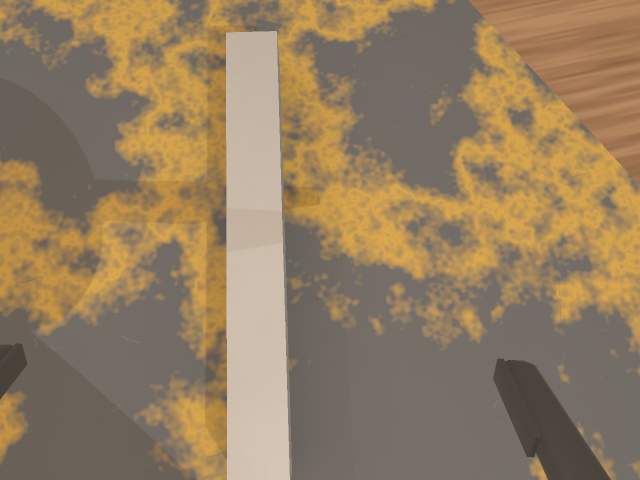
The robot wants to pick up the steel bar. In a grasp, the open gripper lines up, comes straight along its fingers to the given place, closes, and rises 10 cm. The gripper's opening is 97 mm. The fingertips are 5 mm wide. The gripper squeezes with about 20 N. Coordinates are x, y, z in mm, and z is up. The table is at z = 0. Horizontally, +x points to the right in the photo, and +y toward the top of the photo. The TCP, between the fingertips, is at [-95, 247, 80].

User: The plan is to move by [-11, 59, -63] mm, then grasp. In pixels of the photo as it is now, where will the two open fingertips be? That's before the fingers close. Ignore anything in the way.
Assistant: [111, 188] and [388, 197]

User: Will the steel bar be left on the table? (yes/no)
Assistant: no

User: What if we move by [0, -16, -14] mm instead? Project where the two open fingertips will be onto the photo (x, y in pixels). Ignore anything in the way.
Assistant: [49, 427] and [478, 439]
